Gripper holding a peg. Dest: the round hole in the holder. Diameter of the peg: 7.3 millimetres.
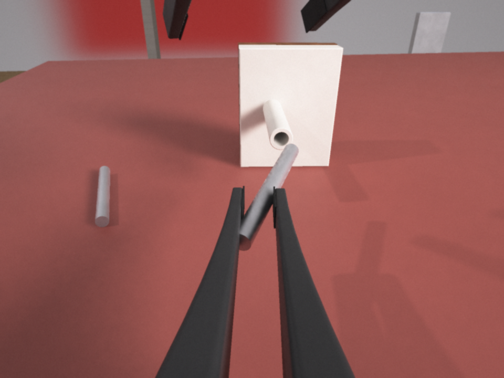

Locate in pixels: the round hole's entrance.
(281, 139)
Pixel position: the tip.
(291, 150)
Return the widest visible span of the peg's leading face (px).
15
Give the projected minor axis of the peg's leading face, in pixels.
13
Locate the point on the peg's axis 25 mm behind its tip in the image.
(277, 175)
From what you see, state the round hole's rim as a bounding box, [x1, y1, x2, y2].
[273, 131, 288, 146]
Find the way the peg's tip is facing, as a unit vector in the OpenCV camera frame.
[0.33, -0.53, 0.78]
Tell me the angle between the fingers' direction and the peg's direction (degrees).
19
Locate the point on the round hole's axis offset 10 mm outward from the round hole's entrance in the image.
(283, 145)
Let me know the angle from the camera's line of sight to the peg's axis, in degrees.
30
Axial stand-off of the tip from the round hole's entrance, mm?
24 mm
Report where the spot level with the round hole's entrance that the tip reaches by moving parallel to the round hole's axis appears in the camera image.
(285, 133)
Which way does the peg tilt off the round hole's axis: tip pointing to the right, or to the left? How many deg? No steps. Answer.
22° right
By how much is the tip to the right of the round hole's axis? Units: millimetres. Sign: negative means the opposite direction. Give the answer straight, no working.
3
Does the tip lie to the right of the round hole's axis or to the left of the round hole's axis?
right
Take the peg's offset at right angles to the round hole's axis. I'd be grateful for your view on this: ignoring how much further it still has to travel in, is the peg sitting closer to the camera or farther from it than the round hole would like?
closer
